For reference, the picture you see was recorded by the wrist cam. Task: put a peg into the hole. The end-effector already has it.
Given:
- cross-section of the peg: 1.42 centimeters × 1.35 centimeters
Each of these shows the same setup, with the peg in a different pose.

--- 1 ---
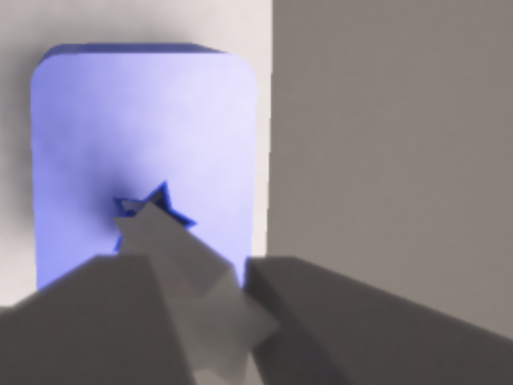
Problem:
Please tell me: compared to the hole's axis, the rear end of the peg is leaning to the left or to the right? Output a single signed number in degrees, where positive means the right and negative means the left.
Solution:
+3

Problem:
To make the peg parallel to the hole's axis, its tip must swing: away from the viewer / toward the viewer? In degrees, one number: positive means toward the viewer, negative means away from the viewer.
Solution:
+9

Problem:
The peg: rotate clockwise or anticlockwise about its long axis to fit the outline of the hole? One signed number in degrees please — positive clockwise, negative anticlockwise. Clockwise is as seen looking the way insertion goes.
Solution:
+4
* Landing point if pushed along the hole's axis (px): (138, 224)
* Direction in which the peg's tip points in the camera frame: [-0.06, -0.09, 0.99]
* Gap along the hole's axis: 8.3 mm

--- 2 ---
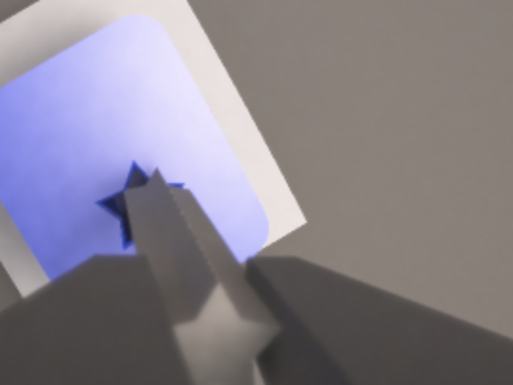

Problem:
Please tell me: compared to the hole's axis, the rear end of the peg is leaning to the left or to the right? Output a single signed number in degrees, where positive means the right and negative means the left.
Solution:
-2

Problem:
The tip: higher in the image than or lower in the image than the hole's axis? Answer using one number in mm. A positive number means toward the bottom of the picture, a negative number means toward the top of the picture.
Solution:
-2.3

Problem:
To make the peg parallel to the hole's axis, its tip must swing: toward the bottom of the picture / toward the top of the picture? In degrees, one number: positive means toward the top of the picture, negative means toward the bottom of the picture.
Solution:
-1

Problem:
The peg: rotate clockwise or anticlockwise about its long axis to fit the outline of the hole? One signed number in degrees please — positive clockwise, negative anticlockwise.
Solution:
-11
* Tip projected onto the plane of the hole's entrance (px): (154, 196)
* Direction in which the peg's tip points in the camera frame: [-0.02, -0.19, 0.98]

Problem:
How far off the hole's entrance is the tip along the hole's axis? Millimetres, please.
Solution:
Can't tell exactly when looking along the axis: probably 0 to 16 mm. A side view would help.

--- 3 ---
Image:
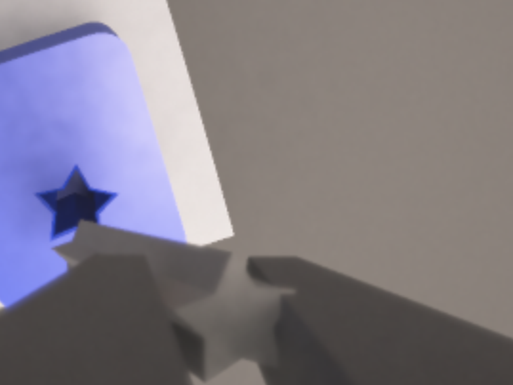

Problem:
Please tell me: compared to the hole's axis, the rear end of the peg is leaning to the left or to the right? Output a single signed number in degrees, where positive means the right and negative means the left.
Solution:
+10

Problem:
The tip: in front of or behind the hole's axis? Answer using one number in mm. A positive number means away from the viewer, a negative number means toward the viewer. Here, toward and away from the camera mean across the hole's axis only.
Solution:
+3.6

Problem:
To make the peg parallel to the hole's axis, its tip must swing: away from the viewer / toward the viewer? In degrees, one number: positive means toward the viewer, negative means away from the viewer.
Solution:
+14

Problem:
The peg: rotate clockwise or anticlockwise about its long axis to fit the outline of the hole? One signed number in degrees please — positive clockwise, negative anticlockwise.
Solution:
+5
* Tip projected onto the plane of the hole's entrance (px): (82, 220)
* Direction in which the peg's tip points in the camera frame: [-0.22, -0.03, 0.98]
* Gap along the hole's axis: 24.8 mm

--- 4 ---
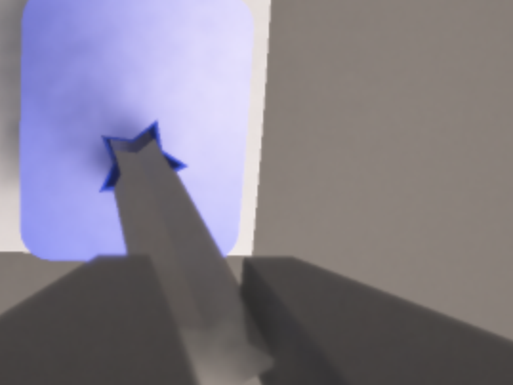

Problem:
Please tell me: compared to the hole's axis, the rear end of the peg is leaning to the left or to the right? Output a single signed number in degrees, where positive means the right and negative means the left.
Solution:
0

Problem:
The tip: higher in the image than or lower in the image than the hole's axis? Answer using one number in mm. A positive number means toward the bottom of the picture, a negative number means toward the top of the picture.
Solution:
0.0

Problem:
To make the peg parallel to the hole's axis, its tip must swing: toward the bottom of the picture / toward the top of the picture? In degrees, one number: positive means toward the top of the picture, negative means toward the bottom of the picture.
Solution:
0

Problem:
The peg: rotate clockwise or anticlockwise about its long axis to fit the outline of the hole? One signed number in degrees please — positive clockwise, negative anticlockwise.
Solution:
0
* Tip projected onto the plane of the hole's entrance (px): (139, 164)
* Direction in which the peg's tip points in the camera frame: [-0.05, -0.28, 0.96]

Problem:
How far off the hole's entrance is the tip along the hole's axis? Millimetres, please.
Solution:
Can't tell exactly when looking along the axis: probably 0 to 16 mm. A side view would help.

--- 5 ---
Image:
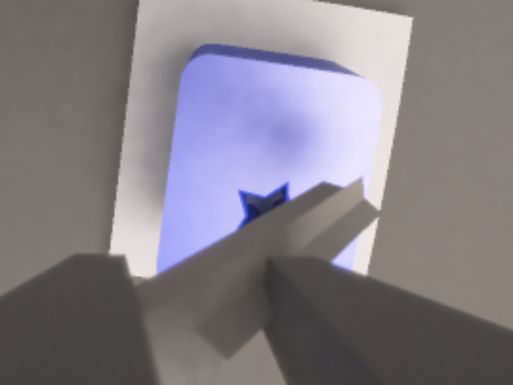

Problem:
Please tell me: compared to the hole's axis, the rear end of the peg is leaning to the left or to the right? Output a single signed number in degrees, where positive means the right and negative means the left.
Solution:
-22

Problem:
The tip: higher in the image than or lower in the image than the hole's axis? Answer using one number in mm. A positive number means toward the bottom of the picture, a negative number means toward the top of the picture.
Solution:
-11.5

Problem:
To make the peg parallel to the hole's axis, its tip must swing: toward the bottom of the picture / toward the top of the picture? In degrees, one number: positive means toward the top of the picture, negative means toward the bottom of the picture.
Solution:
+3

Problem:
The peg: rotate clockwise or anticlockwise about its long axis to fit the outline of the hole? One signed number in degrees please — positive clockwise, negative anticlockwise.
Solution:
+3
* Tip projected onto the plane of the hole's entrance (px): (329, 176)
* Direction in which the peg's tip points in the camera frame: [0.48, -0.18, 0.86]
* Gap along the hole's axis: 30.1 mm

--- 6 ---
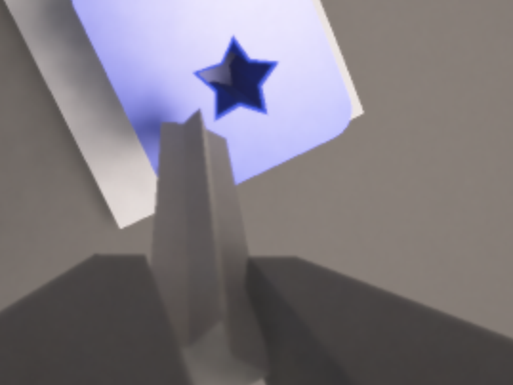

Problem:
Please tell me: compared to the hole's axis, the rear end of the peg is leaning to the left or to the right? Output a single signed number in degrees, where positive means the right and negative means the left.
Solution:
-8

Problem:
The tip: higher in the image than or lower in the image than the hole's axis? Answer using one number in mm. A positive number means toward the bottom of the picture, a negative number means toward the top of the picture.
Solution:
+10.1

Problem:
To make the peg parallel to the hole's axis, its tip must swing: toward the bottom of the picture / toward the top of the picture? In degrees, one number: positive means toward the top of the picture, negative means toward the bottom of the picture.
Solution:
-3

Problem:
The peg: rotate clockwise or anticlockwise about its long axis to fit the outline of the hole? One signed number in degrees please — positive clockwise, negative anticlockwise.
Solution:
-20
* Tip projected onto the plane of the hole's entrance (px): (180, 124)
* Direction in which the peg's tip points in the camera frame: [0.07, -0.37, 0.93]
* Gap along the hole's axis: 15.4 mm

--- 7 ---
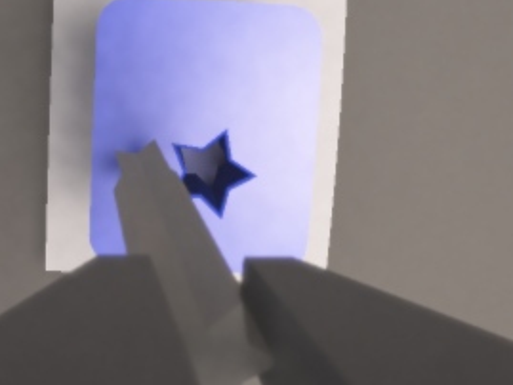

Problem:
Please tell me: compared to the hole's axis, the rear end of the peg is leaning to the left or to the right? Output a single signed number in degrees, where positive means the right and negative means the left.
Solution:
+7

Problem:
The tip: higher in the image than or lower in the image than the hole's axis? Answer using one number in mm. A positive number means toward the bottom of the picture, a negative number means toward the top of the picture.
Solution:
-1.5

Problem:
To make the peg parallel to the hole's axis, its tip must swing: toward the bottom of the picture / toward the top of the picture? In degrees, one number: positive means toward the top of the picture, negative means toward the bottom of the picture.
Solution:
-5

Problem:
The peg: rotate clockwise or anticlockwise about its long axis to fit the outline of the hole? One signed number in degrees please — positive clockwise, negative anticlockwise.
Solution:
0
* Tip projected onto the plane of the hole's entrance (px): (143, 166)
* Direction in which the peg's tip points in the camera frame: [-0.05, -0.28, 0.96]

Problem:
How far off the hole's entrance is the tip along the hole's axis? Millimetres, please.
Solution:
Can't tell exactly when looking along the axis: probably 0 to 18 mm. A side view would help.
